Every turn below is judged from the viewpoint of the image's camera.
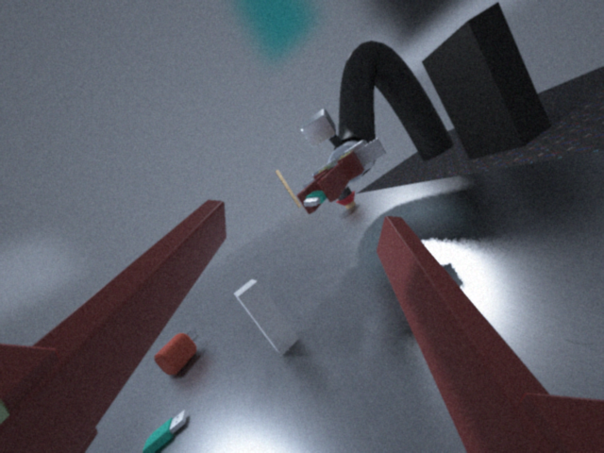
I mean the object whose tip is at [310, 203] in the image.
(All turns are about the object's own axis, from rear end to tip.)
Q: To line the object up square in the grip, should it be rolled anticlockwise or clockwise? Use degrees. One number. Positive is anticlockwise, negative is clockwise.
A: 24.3
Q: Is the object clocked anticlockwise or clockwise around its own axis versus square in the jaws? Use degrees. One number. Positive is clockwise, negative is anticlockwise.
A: 24.3
